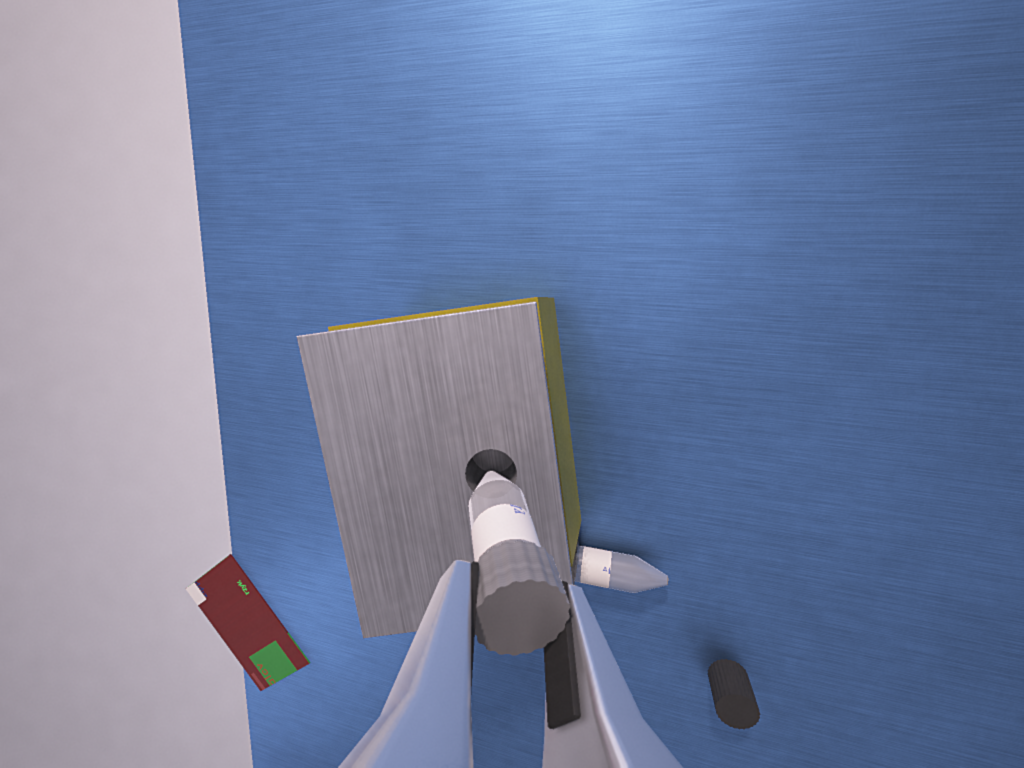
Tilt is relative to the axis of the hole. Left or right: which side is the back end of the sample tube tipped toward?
Right

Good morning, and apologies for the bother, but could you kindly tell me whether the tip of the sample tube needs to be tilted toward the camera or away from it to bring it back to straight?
Away

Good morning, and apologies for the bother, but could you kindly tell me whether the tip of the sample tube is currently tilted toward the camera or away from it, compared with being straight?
Toward

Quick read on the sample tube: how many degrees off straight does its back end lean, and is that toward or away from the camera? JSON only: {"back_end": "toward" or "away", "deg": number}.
{"back_end": "away", "deg": 10}
